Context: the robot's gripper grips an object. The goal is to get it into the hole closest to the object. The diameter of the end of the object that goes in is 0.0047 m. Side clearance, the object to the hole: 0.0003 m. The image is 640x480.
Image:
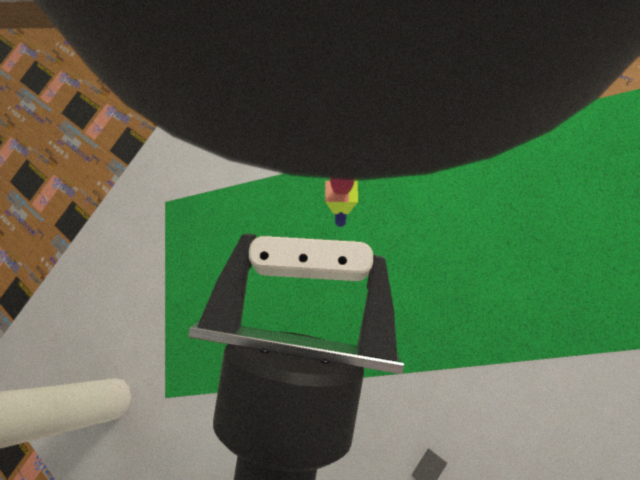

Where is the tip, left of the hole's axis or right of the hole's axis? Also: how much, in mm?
left, 4 mm
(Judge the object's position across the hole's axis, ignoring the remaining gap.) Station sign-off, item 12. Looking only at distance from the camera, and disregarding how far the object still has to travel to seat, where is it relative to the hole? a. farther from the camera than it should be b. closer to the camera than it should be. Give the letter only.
b
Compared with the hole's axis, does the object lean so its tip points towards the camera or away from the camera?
away
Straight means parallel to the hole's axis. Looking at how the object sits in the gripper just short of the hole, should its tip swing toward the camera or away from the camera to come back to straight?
Its tip should swing 3° toward the camera.
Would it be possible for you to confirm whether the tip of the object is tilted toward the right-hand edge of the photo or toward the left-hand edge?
It is tilted toward the right-hand edge.
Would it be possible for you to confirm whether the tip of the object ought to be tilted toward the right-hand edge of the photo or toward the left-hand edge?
It ought to be tilted toward the left-hand edge.
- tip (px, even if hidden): [340, 222]
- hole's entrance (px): [342, 260]
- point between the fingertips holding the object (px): [343, 146]
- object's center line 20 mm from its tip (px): [341, 204]
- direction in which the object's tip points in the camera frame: [0.03, 0.29, 0.96]
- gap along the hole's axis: 61 mm
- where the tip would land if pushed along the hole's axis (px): [335, 263]
